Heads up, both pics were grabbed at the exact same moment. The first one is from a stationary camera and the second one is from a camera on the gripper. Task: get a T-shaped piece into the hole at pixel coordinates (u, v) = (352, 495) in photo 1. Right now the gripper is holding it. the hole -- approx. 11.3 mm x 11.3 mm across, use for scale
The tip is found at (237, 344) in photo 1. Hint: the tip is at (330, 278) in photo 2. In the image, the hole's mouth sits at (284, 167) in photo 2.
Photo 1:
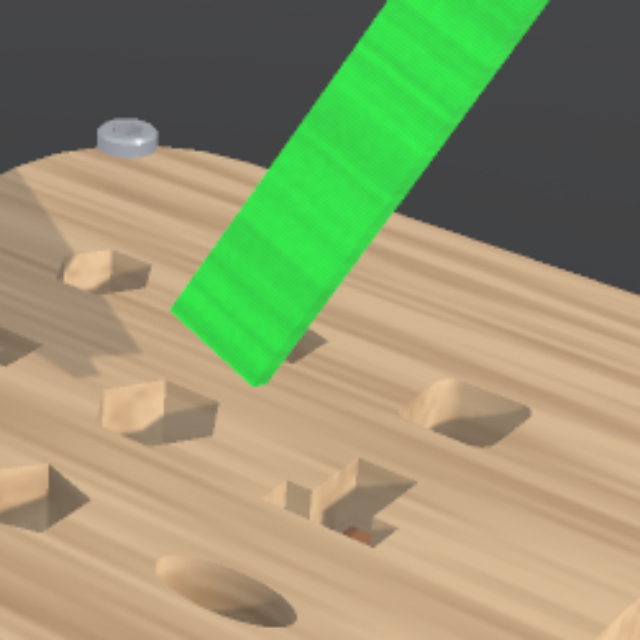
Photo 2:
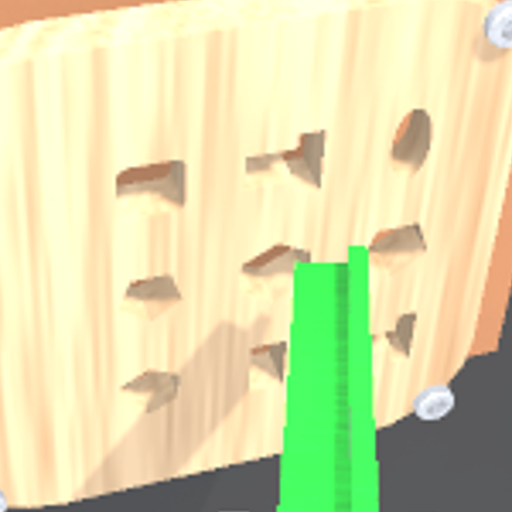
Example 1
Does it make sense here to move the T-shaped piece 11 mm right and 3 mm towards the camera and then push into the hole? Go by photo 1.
No. Swing the T-shaped piece's rear end 30° left and 7° towards the camera, pivoting on its tip. Then make that move, and guide it straight in.
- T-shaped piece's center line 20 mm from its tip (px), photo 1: (372, 158)
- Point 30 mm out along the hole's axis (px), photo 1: (383, 177)
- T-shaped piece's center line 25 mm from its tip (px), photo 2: (329, 362)
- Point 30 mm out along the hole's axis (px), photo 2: (360, 324)
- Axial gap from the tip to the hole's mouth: 12 mm
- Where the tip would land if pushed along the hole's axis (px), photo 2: (302, 218)
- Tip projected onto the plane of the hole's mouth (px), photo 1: (228, 467)
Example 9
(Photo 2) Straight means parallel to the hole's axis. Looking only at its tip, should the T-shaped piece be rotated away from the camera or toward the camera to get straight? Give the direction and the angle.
Toward the camera, 29°
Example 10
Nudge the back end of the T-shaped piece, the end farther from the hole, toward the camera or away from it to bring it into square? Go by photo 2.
Away from it
